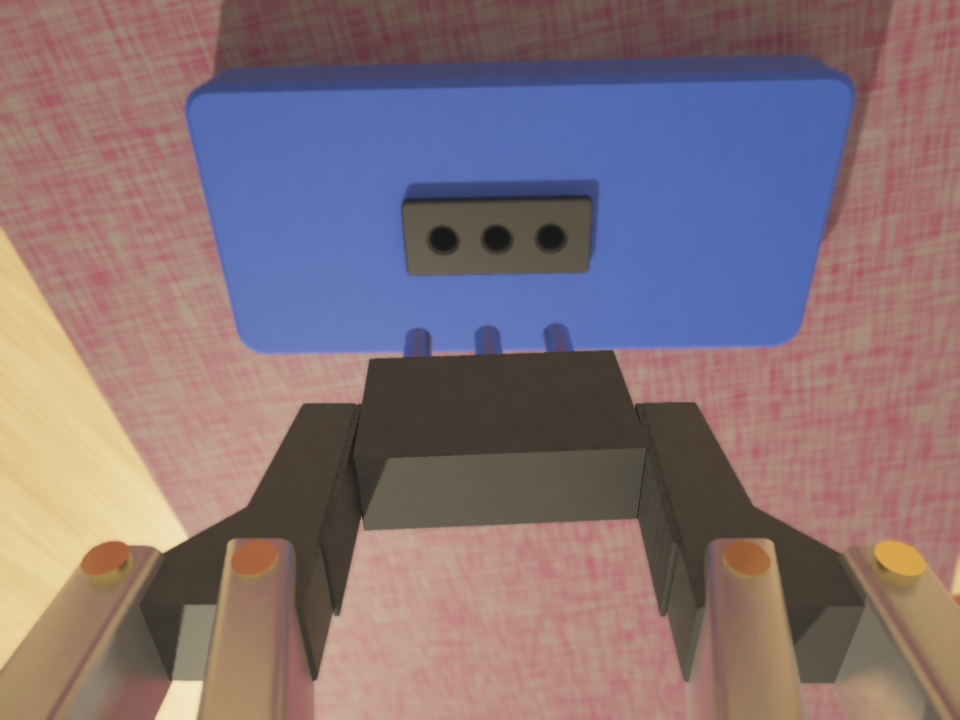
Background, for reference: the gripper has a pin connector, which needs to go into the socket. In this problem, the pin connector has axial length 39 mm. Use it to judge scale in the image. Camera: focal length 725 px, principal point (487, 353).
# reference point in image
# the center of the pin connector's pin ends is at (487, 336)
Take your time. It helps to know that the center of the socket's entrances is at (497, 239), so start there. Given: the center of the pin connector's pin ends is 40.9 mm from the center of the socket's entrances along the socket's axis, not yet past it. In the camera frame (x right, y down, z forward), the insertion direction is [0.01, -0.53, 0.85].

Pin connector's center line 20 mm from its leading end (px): (493, 404)
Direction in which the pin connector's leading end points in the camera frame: [-0.05, -0.53, 0.84]
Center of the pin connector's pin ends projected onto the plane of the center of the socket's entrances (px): (489, 242)

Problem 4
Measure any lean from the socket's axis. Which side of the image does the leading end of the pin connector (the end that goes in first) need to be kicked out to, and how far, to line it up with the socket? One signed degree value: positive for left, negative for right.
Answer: -3°

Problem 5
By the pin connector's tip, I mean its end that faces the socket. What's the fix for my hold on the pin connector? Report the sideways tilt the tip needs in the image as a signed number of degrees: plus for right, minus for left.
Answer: 3°

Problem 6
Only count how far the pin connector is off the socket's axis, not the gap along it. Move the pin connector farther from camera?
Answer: No

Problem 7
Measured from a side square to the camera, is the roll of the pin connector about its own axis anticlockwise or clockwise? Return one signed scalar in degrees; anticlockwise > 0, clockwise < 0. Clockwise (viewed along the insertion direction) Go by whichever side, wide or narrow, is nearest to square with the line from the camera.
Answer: -4

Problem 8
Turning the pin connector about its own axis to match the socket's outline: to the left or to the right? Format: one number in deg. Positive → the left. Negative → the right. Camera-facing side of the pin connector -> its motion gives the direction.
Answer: 1

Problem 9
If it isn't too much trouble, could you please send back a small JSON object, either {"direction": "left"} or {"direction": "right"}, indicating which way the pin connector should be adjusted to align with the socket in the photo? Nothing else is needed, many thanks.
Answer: {"direction": "right"}

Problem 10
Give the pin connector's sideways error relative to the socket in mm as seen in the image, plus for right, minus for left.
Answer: -1.7 mm
